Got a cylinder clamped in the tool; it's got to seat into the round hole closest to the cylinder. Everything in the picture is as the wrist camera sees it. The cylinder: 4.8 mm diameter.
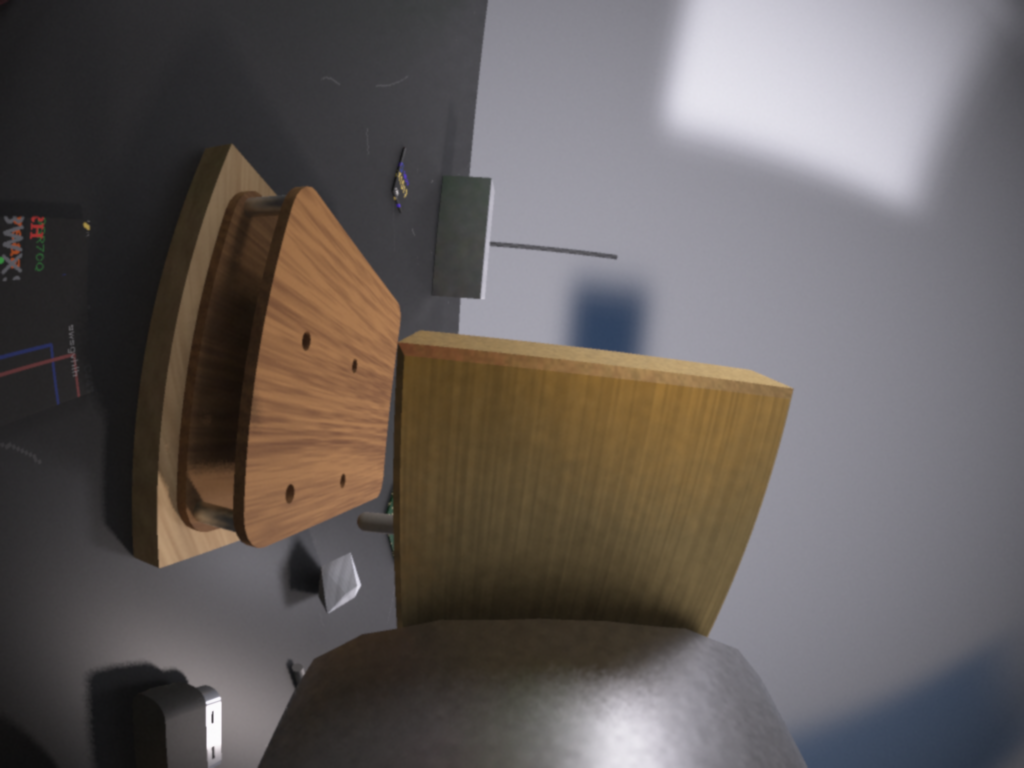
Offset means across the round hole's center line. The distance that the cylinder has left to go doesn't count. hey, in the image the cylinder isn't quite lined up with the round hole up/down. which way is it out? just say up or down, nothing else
down
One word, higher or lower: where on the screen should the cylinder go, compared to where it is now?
higher
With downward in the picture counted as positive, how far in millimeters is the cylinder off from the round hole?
+4 mm
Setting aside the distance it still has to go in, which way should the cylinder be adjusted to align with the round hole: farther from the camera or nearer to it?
Nearer
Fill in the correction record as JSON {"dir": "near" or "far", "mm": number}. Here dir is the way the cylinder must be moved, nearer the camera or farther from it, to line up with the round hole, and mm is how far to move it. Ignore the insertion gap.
{"dir": "near", "mm": 2}
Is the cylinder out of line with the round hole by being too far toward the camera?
No
